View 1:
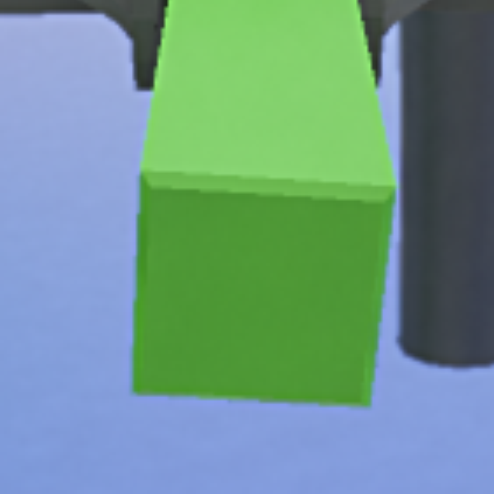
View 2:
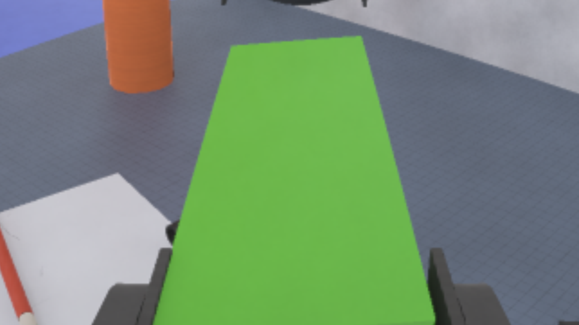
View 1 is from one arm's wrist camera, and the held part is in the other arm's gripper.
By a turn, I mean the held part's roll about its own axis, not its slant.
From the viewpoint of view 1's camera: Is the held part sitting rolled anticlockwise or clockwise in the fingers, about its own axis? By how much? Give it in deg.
Clockwise, 4°
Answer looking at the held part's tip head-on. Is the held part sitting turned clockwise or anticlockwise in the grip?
Clockwise
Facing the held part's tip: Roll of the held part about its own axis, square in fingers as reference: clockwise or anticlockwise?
Clockwise
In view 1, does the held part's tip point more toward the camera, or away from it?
Toward
